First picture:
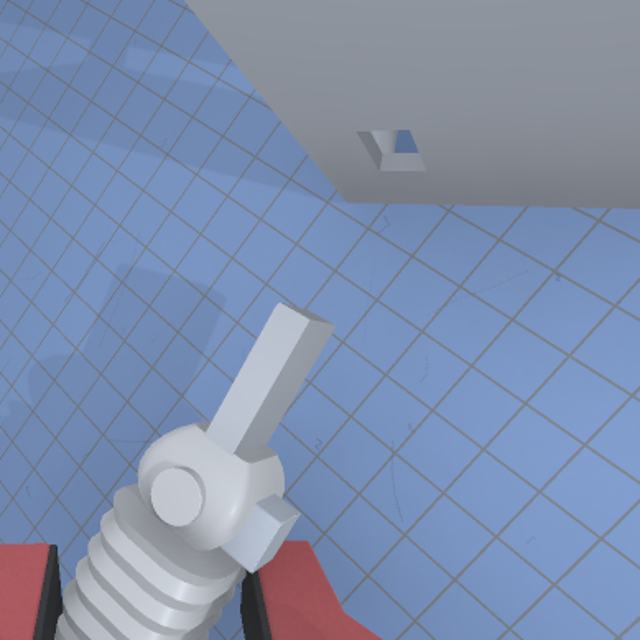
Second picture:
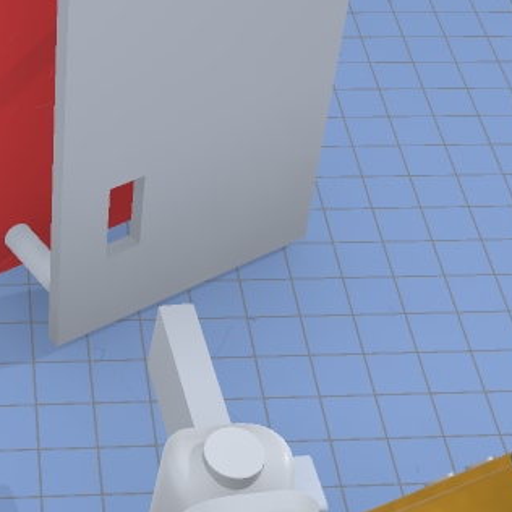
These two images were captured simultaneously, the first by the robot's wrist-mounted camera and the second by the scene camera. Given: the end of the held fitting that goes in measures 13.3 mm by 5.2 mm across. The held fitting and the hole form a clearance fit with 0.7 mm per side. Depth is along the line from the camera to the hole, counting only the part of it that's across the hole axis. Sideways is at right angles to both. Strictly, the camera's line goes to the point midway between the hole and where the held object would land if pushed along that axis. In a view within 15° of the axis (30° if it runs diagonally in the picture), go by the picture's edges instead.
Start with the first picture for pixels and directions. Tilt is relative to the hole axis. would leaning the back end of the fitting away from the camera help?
no

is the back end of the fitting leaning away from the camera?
yes

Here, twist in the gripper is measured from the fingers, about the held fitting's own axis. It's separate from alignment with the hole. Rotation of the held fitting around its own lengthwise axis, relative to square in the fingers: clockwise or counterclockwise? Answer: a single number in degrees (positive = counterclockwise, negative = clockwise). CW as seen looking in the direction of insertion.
36

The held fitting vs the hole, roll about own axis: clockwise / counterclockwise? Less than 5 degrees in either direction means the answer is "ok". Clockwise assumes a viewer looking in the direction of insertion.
ok

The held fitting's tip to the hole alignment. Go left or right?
Right

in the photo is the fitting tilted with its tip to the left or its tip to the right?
right

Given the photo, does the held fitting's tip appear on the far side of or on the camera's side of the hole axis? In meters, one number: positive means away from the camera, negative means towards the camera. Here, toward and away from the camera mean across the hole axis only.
0.003

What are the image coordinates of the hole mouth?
(393, 152)

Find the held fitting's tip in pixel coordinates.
(308, 314)

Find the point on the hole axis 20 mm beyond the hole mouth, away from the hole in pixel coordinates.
(368, 292)

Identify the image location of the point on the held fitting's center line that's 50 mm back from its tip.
(157, 579)

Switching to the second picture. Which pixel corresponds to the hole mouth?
(125, 217)

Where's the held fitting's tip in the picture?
(169, 332)

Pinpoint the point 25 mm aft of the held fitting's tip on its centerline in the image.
(209, 469)

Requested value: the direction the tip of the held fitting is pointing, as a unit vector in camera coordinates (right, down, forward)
[-0.20, -0.73, 0.65]

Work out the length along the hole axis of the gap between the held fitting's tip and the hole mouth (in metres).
0.024 m

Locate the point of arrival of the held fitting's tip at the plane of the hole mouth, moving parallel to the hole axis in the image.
(82, 240)

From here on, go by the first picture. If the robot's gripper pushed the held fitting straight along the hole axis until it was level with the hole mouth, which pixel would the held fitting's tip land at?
(336, 156)
